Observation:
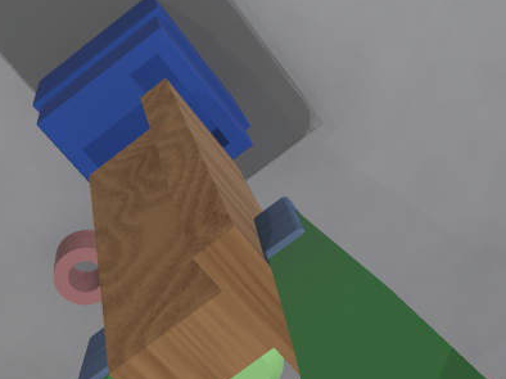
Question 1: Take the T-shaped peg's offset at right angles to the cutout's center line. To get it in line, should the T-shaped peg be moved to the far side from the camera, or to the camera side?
To the camera side, 3 mm.

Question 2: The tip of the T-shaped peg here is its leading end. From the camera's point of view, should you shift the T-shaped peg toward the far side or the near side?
The near side

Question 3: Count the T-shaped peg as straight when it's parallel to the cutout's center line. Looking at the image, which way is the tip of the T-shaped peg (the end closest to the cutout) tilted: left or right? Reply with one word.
left

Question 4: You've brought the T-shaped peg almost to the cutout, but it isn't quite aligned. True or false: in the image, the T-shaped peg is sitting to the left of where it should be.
False

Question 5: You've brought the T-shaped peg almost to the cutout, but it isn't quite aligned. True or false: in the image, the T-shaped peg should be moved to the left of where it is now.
True

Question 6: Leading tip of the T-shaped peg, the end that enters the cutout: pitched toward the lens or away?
Toward the lens
